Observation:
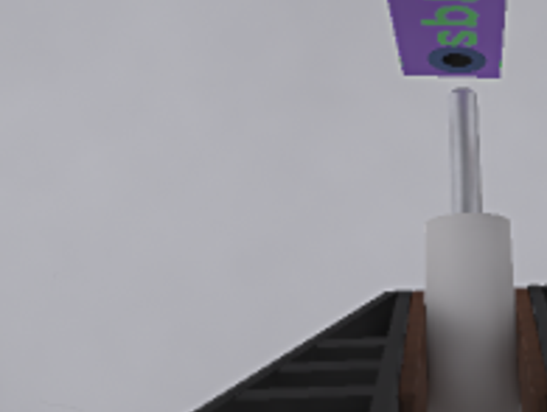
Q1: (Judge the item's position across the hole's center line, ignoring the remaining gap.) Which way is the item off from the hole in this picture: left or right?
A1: right

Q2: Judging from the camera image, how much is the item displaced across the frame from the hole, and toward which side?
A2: 0.9 mm toward the right

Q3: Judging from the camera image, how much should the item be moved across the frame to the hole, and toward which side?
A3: 0.9 mm toward the left

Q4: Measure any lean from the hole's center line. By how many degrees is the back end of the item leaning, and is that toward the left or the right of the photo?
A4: 5°, toward the right.
